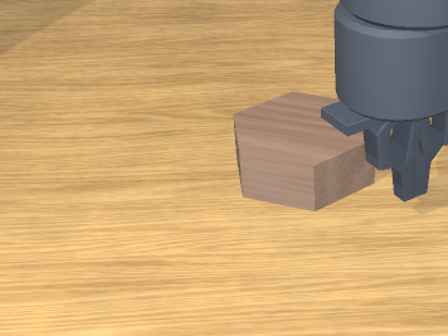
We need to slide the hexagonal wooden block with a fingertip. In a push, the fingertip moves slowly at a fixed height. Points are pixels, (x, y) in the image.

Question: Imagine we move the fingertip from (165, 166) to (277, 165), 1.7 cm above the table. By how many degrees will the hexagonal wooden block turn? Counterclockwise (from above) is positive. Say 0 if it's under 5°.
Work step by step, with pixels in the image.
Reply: In the image, it goes mostly right.
The center of mass is at (303, 148). Projected to the push's height, it's at (303, 143).
The push's line passes below the center of mass.
Pushing right, below the center of mass, turns it counterclockwise.
Answer: 22
